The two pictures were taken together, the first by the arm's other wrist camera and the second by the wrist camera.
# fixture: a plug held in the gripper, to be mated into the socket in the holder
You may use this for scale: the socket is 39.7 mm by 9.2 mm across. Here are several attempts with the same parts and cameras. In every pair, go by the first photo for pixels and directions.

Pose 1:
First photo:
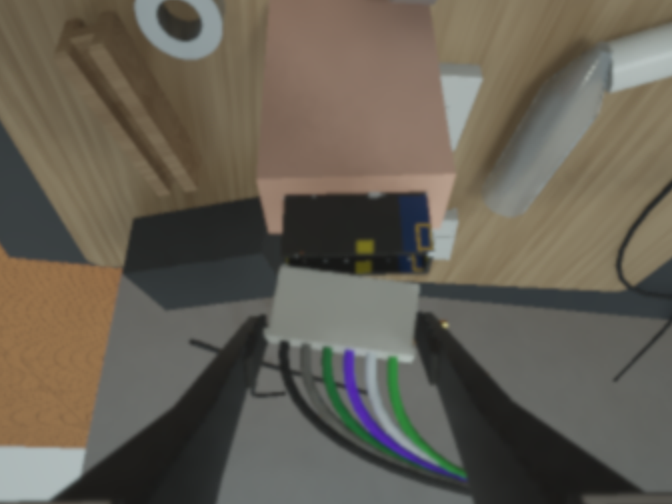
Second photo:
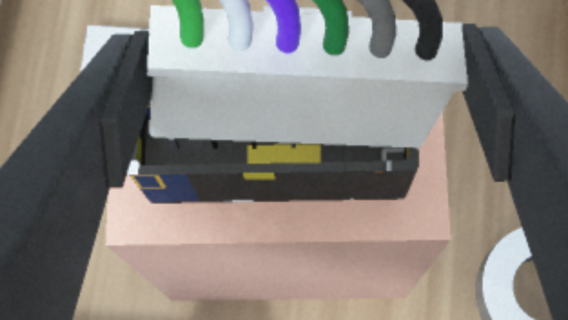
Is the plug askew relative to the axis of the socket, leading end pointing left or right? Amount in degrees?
right, 10 degrees
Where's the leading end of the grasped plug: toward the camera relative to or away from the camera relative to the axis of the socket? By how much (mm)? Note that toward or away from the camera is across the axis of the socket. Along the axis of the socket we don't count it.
away, 1.1 mm
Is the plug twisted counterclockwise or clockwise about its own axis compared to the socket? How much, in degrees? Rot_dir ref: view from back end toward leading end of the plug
0 degrees
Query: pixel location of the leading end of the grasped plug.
[349, 279]
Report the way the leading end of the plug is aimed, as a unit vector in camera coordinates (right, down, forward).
[0.15, -0.96, 0.25]

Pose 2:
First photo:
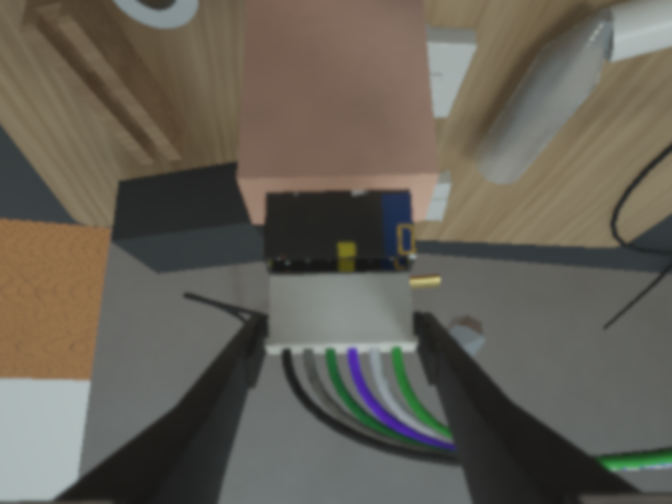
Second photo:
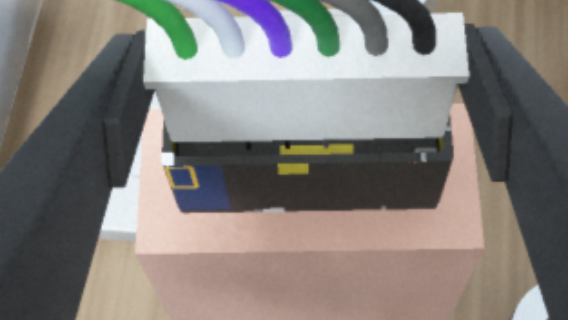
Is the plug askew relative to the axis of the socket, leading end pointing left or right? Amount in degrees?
0 degrees
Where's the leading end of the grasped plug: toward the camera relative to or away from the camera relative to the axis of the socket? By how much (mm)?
0.0 mm
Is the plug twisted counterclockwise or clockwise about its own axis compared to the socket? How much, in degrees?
0 degrees
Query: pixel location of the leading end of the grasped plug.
[339, 279]
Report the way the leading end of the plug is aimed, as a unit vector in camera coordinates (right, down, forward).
[-0.01, -0.95, 0.30]

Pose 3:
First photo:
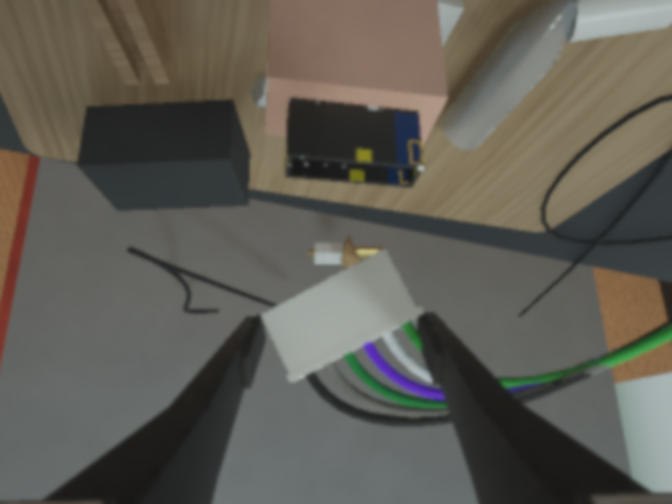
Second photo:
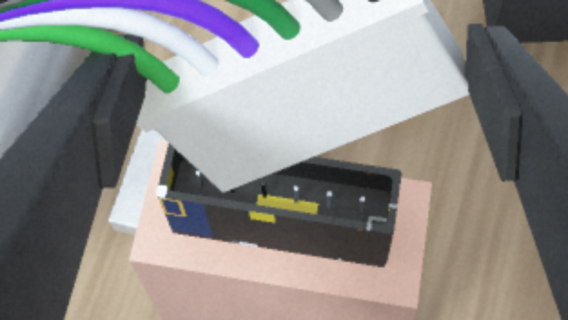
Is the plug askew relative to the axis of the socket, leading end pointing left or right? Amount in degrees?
left, 26 degrees
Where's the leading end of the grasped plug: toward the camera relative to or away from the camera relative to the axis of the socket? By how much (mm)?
toward, 6.0 mm
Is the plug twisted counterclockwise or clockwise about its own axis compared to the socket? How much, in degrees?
counterclockwise, 20 degrees
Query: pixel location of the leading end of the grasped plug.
[323, 283]
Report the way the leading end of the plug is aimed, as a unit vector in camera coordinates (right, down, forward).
[-0.46, -0.88, 0.09]

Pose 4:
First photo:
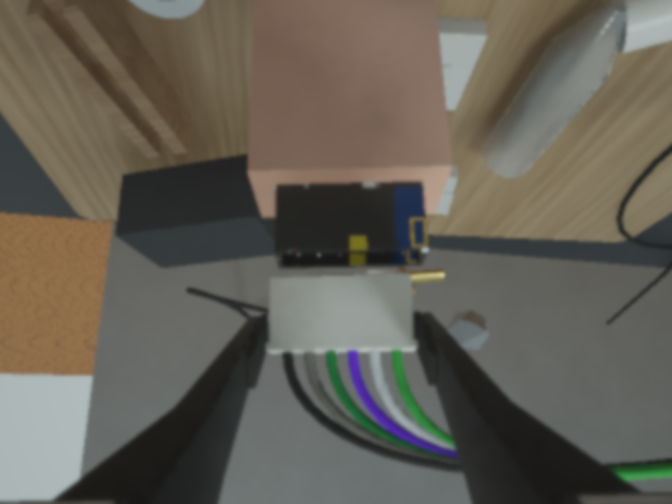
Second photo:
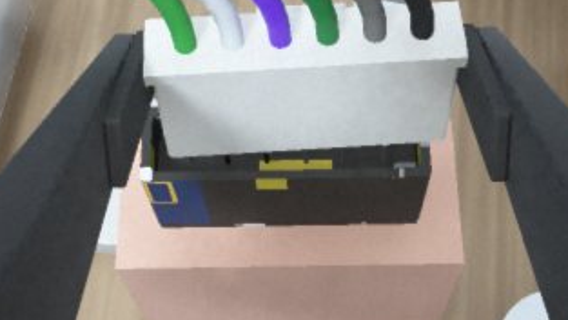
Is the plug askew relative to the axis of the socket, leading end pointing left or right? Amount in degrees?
0 degrees
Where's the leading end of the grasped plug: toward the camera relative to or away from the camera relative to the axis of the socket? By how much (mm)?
toward, 0.2 mm
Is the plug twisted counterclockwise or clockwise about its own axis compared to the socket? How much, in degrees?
counterclockwise, 3 degrees
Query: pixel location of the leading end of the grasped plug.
[340, 278]
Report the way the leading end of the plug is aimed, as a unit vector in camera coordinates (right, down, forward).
[-0.01, -0.99, 0.15]

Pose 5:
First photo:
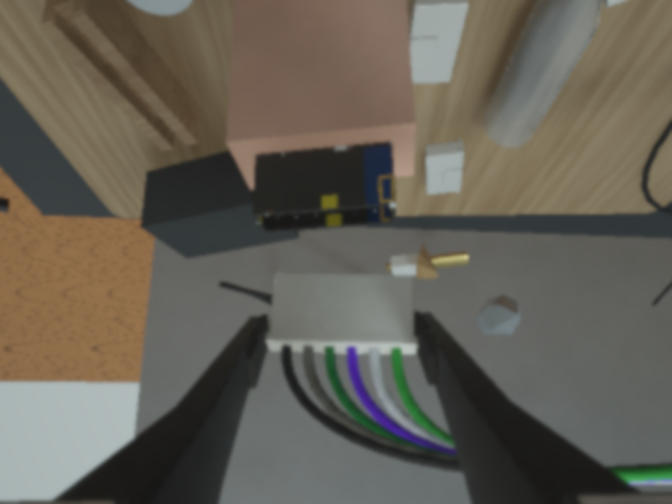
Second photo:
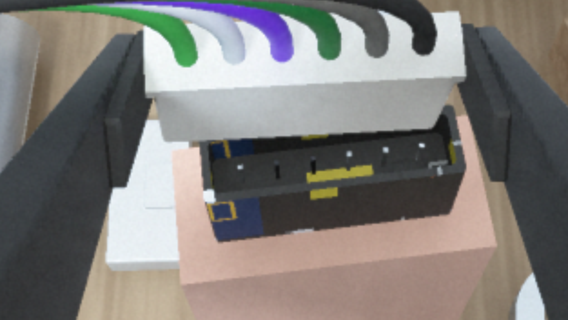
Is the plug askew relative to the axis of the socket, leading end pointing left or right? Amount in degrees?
right, 4 degrees
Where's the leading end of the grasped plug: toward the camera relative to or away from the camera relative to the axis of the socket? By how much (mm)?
toward, 1.5 mm
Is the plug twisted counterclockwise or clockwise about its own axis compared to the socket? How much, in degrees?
clockwise, 3 degrees
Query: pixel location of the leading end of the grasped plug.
[344, 280]
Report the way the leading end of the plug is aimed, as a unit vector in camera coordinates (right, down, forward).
[0.05, -0.93, 0.36]
